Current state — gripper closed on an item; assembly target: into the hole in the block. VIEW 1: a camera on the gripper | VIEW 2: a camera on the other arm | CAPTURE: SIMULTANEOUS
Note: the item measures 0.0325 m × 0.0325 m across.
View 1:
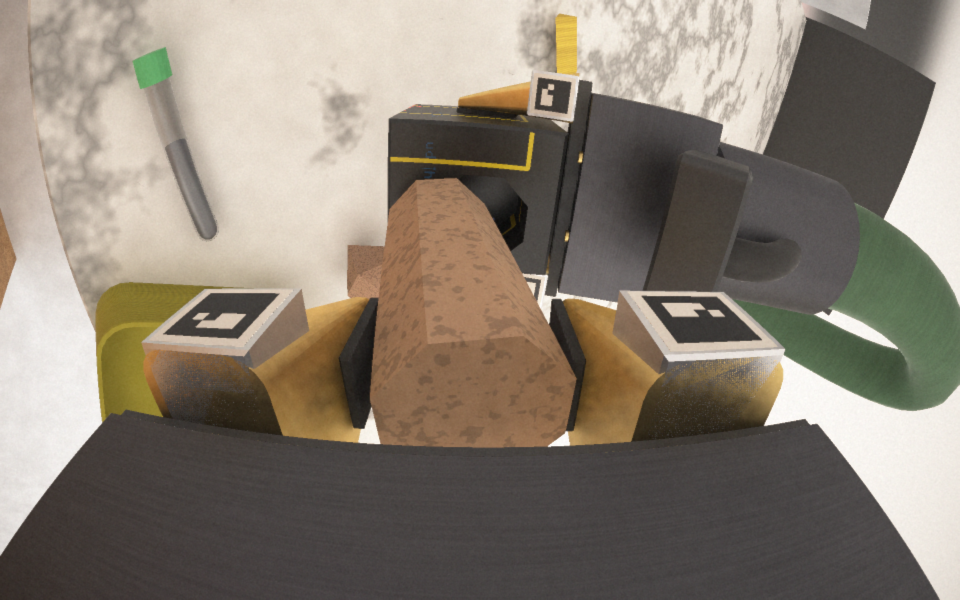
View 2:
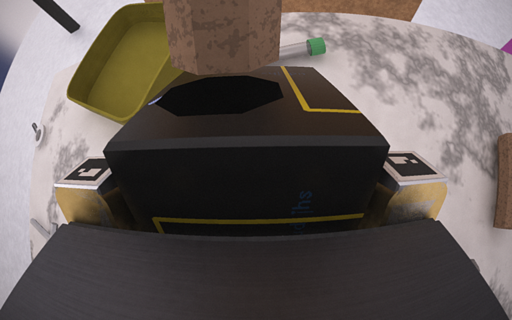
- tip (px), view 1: (437, 224)
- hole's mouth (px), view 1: (480, 220)
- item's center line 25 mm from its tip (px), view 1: (443, 253)
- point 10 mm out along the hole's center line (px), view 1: (479, 230)
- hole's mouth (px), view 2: (219, 90)
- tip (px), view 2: (225, 55)
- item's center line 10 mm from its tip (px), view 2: (224, 25)
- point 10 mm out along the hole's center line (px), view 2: (217, 55)
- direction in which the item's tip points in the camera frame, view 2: [-0.01, 0.71, 0.70]
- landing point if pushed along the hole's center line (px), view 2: (226, 77)
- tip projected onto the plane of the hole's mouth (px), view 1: (439, 216)
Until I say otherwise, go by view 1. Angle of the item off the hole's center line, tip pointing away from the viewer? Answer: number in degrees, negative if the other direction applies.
1.8
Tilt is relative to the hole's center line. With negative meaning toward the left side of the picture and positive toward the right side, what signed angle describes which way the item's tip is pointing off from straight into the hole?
-9.1°
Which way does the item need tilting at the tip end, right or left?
Right
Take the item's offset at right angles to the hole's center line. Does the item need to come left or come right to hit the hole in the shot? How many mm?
Right, 15 mm
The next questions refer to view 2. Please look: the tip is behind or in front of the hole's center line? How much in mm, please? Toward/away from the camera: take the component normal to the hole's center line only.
behind, 14 mm
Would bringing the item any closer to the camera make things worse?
No
